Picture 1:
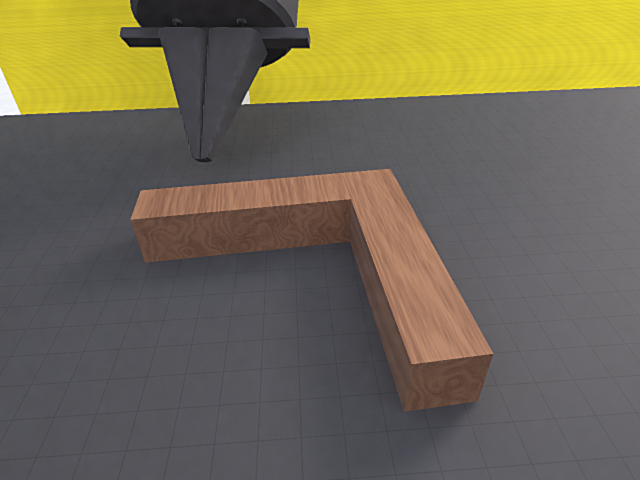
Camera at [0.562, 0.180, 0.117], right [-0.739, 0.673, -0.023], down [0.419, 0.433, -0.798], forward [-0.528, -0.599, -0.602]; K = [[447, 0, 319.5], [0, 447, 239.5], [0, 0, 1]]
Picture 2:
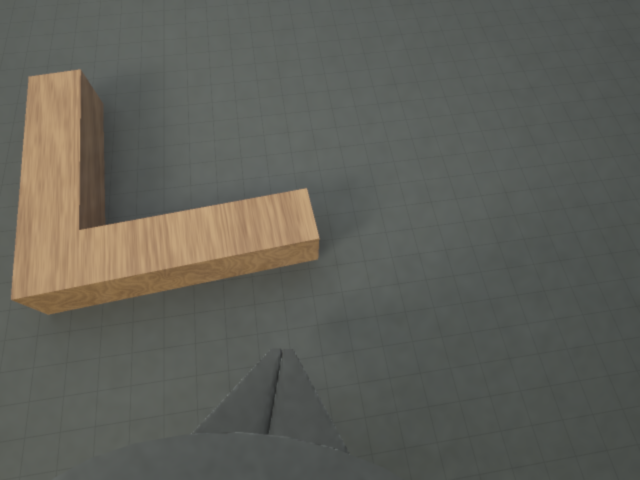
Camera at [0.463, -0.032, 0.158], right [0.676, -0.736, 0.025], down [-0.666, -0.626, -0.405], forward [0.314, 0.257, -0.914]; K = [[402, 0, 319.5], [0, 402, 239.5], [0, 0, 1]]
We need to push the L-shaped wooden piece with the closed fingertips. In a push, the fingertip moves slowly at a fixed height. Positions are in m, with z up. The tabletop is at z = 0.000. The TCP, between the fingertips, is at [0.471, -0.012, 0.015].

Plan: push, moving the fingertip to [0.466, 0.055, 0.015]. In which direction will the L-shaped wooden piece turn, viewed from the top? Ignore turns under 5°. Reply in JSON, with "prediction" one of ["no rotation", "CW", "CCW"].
{"prediction": "no rotation"}

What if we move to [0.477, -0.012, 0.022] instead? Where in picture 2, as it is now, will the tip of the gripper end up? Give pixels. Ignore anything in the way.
[294, 338]

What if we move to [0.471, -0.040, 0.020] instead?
[345, 415]
